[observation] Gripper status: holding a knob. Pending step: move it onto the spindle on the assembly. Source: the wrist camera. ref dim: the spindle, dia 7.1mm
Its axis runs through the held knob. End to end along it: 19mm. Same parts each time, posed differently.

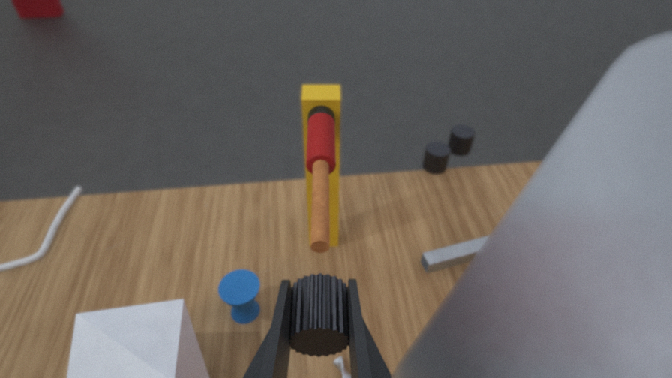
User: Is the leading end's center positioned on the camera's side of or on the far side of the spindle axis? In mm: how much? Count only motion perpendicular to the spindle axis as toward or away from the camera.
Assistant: 0.0 mm
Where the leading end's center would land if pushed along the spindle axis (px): (320, 246)

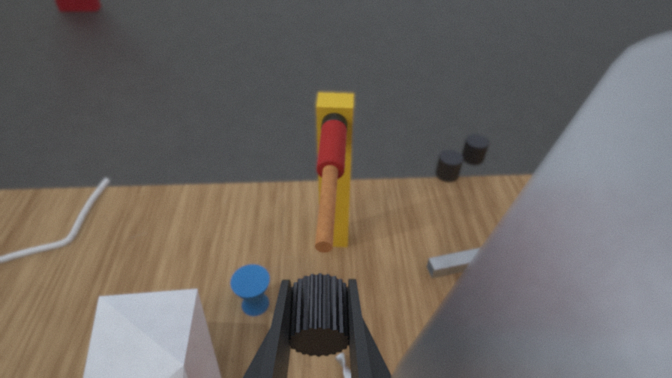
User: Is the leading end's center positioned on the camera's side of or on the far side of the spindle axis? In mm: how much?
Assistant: 8.9 mm to the camera's side
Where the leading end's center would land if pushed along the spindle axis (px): (324, 232)

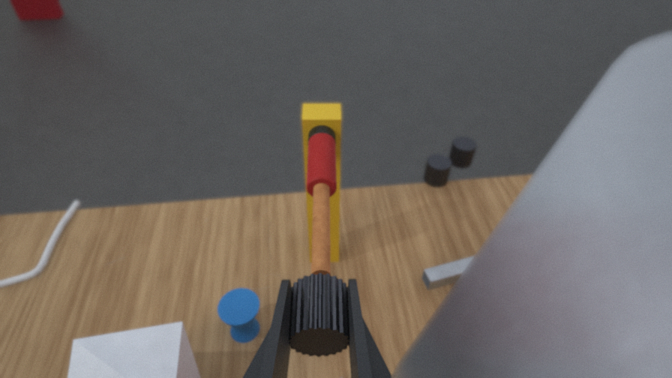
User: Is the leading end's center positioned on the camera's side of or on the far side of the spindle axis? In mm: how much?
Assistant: 5.5 mm to the camera's side
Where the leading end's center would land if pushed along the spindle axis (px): (319, 266)

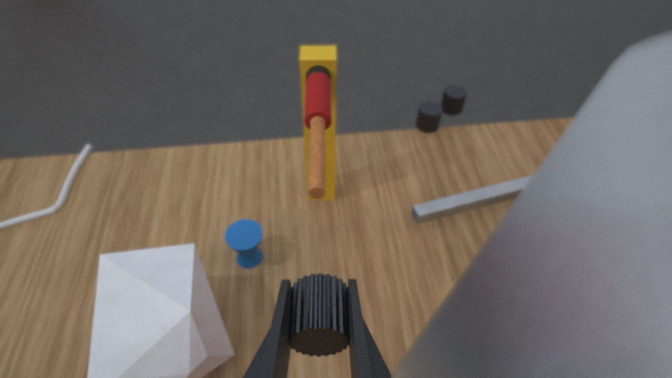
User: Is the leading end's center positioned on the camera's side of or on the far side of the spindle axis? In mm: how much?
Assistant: 4.1 mm to the camera's side
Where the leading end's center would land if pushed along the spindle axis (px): (320, 186)

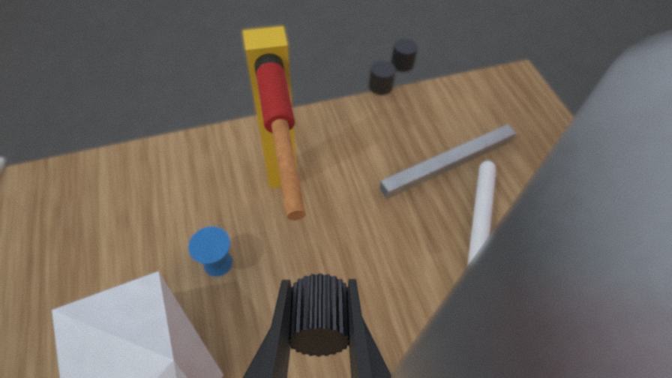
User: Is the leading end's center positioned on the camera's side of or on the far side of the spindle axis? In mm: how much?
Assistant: 0.9 mm to the far side
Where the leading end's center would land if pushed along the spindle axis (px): (305, 215)
